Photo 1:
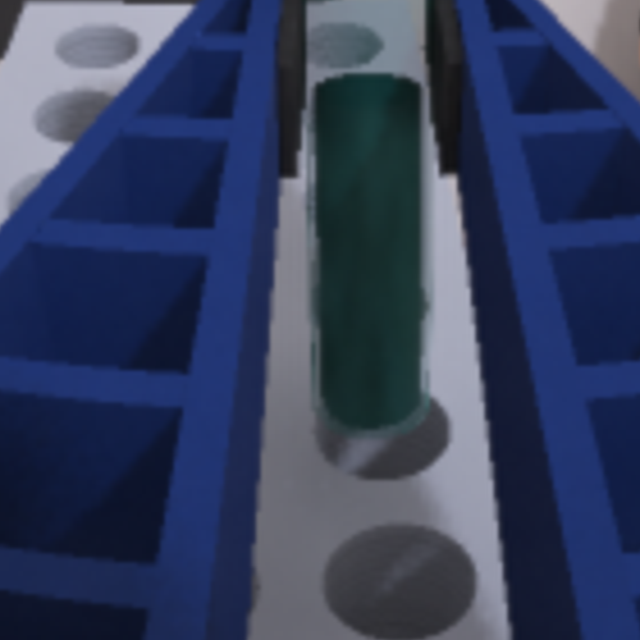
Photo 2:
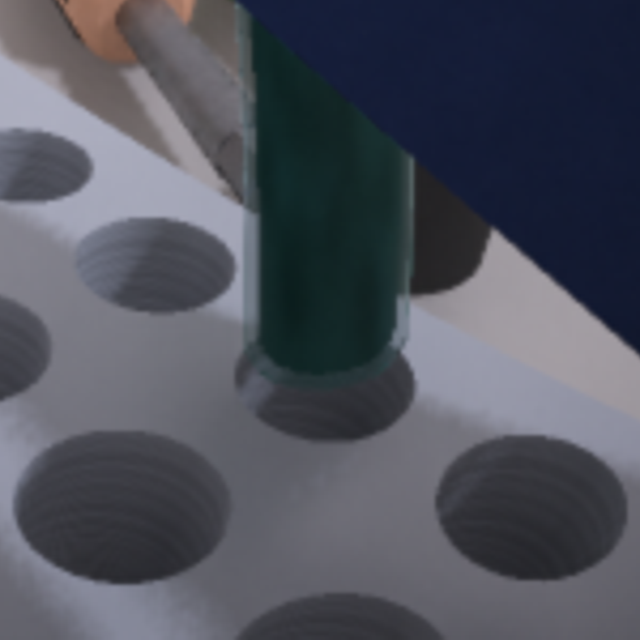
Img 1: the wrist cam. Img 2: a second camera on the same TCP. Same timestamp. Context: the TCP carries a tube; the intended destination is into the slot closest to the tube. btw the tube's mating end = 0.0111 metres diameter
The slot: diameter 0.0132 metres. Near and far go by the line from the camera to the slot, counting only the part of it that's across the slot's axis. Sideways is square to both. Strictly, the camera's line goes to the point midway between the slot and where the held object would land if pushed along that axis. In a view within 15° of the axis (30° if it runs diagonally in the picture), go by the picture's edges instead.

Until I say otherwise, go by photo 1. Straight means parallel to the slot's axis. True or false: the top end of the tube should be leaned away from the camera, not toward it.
False
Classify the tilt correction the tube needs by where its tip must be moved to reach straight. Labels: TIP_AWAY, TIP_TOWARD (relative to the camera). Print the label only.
TIP_AWAY
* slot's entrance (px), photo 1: (382, 429)
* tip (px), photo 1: (371, 410)
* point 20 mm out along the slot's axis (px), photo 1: (386, 297)
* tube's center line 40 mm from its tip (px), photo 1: (366, 32)
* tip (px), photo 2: (325, 351)
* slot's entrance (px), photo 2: (325, 378)
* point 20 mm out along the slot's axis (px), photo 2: (395, 143)
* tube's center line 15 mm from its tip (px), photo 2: (328, 156)
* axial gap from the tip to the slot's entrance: 3.3 mm
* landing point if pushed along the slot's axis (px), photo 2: (314, 384)
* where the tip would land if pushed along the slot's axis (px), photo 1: (370, 429)
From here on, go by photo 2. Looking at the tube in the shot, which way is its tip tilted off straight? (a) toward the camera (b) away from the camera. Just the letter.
a
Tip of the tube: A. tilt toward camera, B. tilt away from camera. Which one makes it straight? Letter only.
B
